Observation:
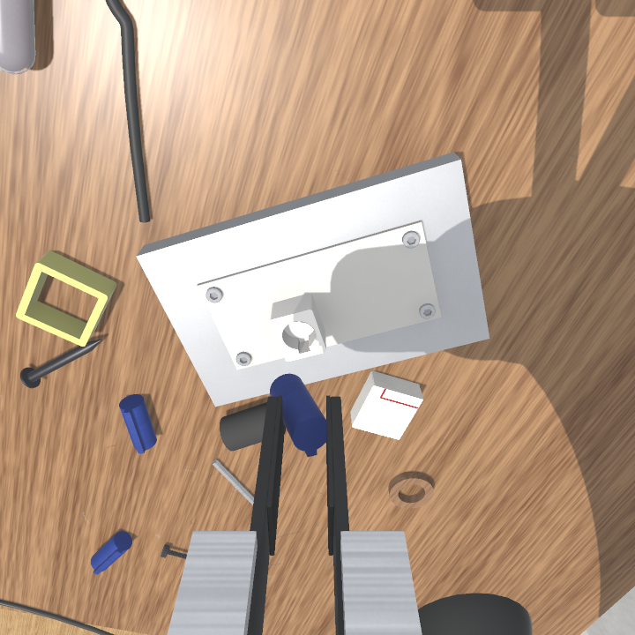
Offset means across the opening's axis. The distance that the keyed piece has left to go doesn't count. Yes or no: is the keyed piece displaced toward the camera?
Yes

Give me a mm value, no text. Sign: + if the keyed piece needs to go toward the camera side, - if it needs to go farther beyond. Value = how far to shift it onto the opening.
-3.7

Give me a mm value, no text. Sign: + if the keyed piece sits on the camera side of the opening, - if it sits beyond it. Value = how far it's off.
3.7

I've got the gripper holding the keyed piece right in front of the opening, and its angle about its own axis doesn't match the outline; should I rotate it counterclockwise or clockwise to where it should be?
Rotate it 16.9° counterclockwise.

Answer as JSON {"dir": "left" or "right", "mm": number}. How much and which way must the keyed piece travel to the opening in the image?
{"dir": "right", "mm": 3.5}

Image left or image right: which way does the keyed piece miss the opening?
Image left

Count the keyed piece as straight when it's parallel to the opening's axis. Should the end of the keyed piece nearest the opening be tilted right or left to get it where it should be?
right

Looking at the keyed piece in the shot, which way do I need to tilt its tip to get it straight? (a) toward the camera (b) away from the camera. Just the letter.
a

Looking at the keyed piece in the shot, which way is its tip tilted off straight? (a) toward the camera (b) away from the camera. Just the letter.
b
